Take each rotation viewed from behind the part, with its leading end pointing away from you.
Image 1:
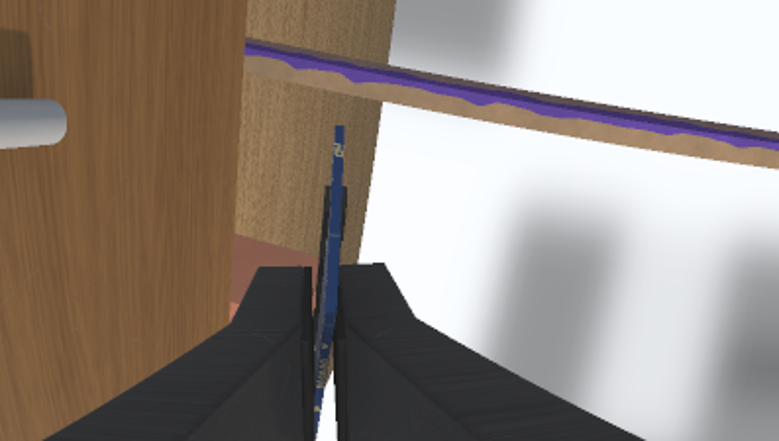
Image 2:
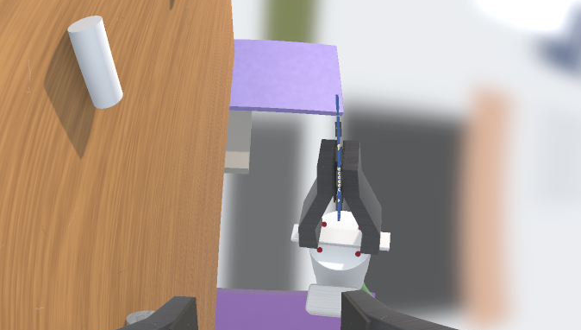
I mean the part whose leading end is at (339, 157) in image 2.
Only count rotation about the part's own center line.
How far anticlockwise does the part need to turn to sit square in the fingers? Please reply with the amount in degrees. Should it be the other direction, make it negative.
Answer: +4

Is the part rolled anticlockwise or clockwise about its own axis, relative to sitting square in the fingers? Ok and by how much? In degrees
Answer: 4 degrees clockwise

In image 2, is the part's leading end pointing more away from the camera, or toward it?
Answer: toward
